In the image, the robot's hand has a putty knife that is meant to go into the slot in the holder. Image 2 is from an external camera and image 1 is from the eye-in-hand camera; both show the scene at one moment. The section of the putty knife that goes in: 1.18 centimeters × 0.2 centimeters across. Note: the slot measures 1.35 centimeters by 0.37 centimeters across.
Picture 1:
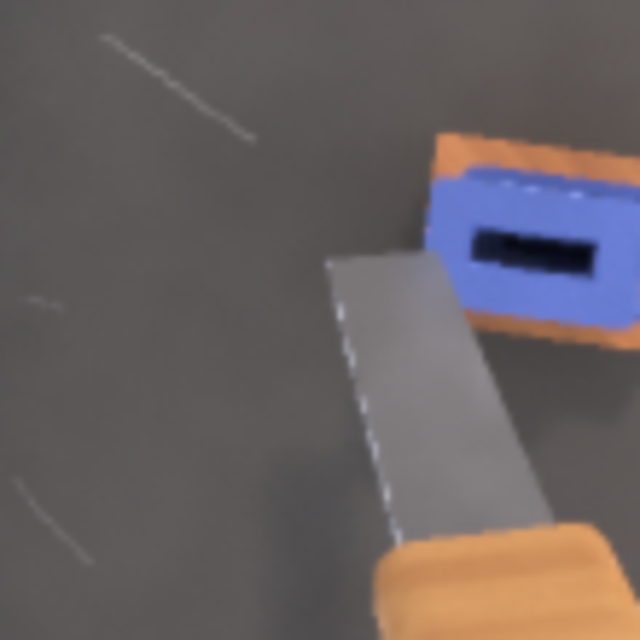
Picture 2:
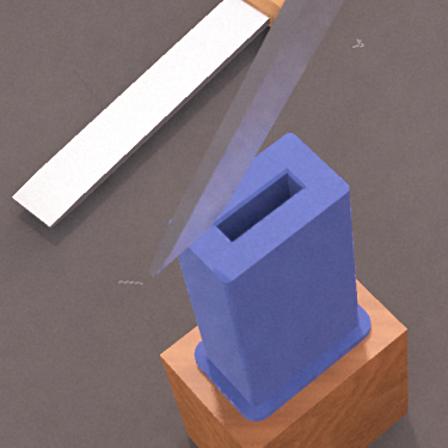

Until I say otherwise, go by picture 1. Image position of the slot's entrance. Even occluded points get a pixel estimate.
(532, 253)
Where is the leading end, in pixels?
(381, 259)
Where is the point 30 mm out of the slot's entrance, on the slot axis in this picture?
(509, 262)
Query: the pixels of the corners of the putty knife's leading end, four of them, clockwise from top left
(326, 259), (435, 250), (436, 259), (327, 268)
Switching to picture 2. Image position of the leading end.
(179, 249)
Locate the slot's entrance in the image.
(259, 205)
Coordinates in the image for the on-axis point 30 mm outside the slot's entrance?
(237, 81)
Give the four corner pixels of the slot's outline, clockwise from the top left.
(215, 224), (286, 171), (302, 186), (231, 240)
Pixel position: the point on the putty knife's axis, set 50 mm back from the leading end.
(296, 37)
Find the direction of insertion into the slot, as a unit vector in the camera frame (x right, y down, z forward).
[0.06, 0.52, 0.85]
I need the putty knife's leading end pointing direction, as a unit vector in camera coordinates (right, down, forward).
[-0.33, 0.48, 0.81]
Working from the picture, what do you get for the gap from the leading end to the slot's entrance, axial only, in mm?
8.2 mm
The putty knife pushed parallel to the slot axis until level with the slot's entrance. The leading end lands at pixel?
(187, 278)
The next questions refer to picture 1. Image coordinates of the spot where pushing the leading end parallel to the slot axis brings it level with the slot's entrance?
(392, 257)
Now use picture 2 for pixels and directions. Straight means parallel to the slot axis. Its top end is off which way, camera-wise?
Toward the camera.
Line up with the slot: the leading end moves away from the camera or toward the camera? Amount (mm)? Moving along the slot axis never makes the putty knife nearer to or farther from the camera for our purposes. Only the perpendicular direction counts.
Away, 9.3 mm
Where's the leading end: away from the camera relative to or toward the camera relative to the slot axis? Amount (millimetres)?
Toward, 9.3 mm
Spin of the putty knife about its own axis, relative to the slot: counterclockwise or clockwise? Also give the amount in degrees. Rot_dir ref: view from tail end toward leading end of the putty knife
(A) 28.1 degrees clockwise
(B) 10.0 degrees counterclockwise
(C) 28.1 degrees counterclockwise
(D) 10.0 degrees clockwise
B
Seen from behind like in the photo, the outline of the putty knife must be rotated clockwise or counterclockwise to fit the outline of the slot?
clockwise
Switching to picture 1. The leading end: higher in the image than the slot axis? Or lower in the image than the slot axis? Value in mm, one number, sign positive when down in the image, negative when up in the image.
0.5
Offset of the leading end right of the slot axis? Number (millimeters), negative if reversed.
-15.4
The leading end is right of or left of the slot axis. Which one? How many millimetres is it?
Left, 15.4 mm
